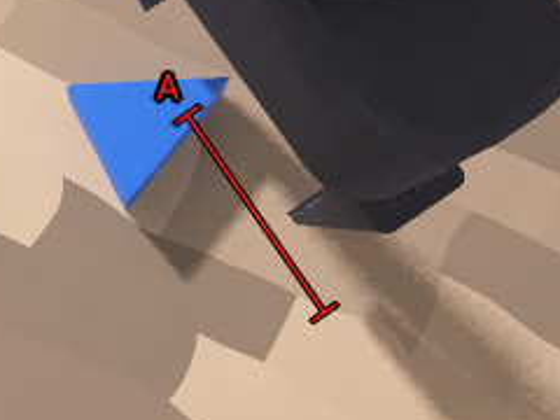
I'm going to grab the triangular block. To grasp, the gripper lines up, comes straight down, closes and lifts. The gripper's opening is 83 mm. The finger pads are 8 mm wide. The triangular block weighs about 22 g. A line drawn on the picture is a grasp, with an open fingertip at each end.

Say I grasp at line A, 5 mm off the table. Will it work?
No.
